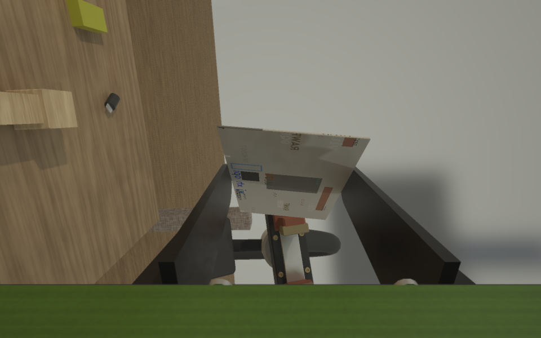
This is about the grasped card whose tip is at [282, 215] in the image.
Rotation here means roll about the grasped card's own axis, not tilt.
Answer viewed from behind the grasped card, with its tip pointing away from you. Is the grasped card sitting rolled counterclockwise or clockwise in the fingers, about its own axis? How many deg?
Clockwise, 6 degrees
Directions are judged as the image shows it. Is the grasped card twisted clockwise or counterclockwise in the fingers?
Clockwise
